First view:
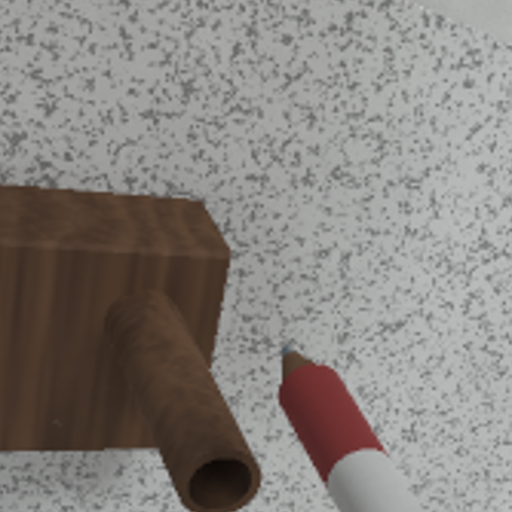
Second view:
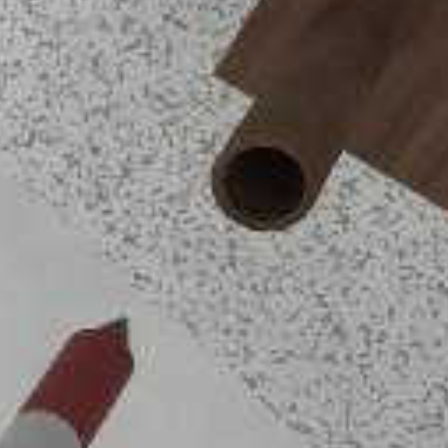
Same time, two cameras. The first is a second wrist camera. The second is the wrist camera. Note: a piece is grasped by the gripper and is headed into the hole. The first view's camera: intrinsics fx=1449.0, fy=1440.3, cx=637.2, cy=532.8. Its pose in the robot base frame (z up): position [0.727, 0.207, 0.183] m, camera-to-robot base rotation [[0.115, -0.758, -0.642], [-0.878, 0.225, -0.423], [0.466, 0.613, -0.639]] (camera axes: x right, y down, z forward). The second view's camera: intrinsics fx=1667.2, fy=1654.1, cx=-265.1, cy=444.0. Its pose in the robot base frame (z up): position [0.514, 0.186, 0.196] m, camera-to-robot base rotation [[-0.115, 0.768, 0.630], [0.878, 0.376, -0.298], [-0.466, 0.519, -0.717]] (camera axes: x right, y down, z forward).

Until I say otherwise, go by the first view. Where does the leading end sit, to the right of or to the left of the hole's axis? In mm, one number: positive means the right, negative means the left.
15.7
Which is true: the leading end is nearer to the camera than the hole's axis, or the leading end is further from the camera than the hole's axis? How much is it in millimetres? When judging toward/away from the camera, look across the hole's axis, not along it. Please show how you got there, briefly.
The first view: leading end at (285,349), hole at (220,483)
The second view: leading end at (124,319), hole at (263,183)
Let g be the gap along the axis, d the offset away from the first view's camera, and s the offset to the right in the first view
s ≈ 15.7 mm
In the first view it looks -12.6 mm out along the axis: 0.65 g + 0.76 d - 0.04 s = -12.6
In the second view it looks 20.8 mm out along the axis: 0.45 g - 0.79 d + 0.42 s = 20.8
Solving: g = 1.6 mm, d = -17.1 mm
Answer: nearer, 17.1 mm
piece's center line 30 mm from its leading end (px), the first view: (365,485)
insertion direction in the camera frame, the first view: [-0.47, -0.61, 0.64]
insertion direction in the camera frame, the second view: [0.47, -0.52, 0.72]
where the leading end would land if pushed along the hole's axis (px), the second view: (129,312)
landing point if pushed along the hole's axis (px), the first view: (281,342)
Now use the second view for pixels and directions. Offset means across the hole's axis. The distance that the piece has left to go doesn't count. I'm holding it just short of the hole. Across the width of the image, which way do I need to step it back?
To the right.
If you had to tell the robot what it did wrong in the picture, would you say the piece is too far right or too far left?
I'd say it's too far left.
